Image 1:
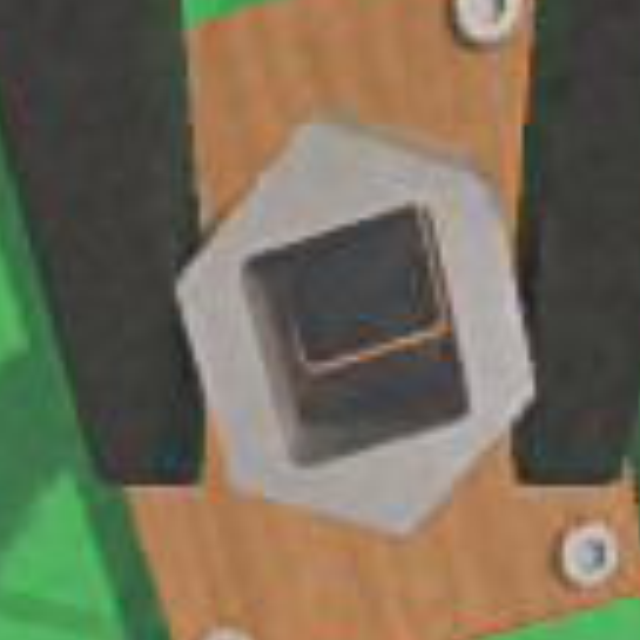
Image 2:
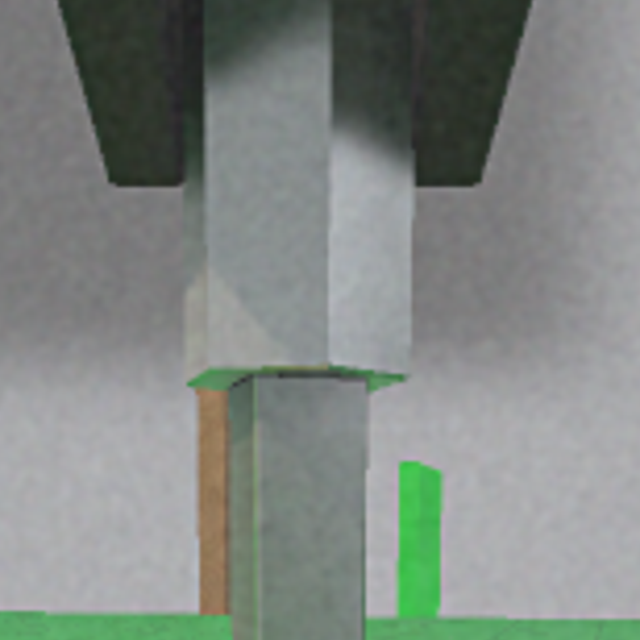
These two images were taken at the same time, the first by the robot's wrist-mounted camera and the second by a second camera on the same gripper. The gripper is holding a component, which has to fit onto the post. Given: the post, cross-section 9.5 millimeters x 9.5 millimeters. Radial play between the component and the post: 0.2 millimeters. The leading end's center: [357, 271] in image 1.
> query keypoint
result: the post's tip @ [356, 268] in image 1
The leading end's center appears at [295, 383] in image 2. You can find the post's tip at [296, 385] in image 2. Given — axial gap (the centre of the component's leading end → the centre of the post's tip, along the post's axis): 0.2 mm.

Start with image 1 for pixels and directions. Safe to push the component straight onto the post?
Yes. It's lined up and straight, so slide it straight on.
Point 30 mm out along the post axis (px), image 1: [355, 326]
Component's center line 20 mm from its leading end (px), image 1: [357, 307]
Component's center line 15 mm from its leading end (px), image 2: [295, 187]
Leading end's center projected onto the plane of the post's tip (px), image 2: [295, 385]
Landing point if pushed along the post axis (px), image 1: [357, 270]
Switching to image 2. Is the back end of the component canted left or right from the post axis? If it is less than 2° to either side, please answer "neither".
neither
